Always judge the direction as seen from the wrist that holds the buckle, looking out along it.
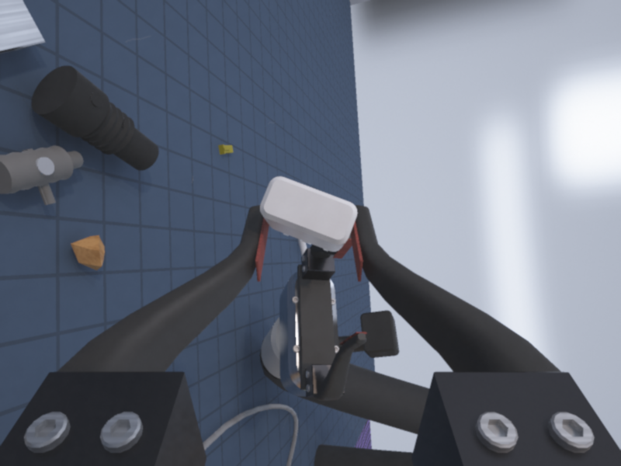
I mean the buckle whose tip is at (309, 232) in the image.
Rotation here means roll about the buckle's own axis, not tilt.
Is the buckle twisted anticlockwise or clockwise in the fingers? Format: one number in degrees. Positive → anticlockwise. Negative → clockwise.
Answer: -21

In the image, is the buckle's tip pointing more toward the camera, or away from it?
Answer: away
